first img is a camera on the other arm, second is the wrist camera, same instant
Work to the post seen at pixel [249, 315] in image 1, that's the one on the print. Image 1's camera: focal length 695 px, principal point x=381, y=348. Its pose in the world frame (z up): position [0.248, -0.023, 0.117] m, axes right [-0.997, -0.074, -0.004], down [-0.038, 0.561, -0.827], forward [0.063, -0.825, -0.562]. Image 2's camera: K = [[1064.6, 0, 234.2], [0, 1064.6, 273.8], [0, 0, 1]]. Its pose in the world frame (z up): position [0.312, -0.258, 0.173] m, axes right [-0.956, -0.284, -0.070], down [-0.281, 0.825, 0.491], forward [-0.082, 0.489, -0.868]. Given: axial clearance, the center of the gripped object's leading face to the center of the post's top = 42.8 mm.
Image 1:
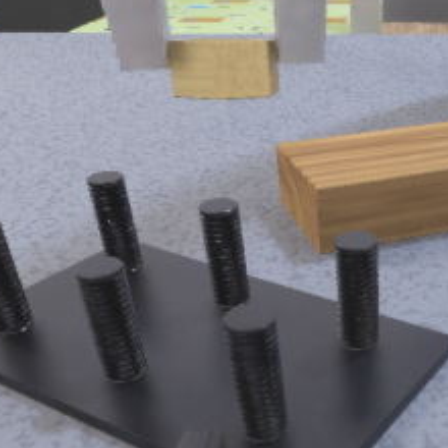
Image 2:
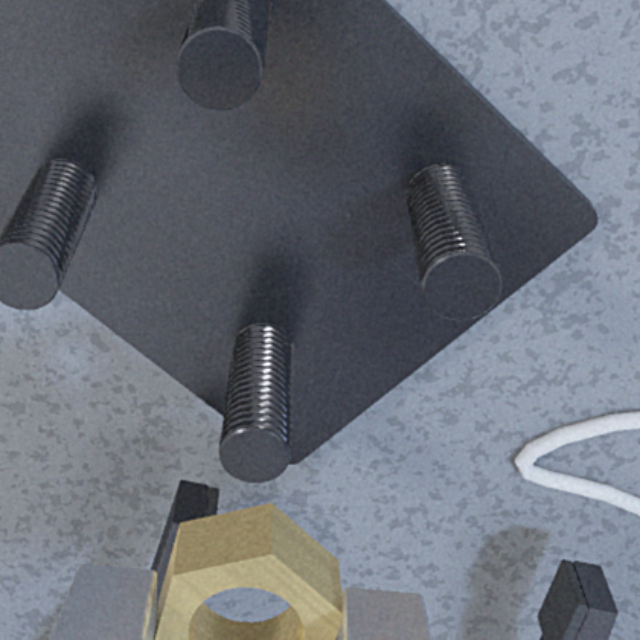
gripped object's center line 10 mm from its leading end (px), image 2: x=246, y=634
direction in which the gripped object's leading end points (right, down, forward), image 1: [0.00, 0.90, 0.43]
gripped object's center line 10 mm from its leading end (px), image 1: x=223, y=41
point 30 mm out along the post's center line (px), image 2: x=242, y=596
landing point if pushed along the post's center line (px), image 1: x=251, y=279
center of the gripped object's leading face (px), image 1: x=228, y=94
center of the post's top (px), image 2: x=254, y=457
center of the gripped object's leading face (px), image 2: x=247, y=578
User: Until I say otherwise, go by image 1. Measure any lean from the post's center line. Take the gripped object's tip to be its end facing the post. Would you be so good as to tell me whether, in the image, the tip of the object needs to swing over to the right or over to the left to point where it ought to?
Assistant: It needs to swing 2.2° over to the right.
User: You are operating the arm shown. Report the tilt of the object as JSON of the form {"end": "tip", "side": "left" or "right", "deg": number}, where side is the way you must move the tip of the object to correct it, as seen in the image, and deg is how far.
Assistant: {"end": "tip", "side": "right", "deg": 2.2}
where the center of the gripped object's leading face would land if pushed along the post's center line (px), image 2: x=264, y=373
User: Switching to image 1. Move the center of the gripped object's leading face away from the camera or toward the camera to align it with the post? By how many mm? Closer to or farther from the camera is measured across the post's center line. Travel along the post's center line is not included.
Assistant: toward, 17 mm
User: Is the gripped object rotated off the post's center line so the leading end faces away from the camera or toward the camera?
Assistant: toward
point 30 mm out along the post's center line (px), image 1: x=232, y=184
